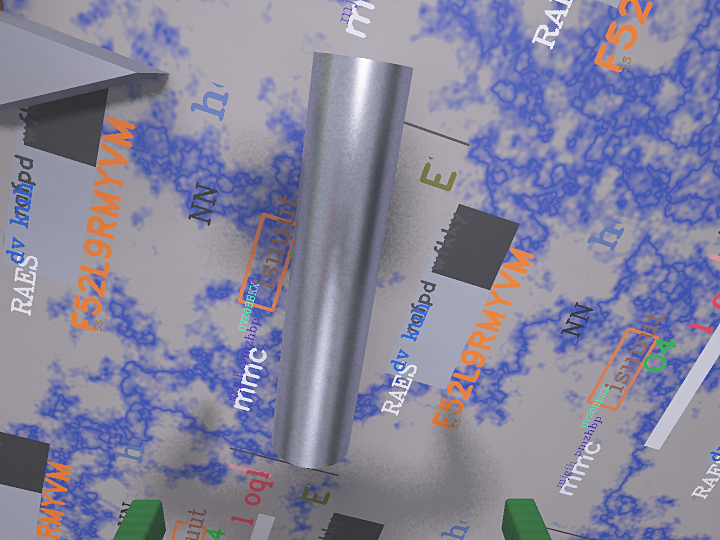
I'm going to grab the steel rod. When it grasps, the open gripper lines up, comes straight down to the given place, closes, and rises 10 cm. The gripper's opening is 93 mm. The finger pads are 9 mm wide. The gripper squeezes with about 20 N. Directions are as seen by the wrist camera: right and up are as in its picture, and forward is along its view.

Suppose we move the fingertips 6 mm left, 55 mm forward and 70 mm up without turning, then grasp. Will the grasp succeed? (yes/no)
yes

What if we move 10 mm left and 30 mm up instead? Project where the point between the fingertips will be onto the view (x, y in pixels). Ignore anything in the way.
(297, 404)

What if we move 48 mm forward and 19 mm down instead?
(341, 504)
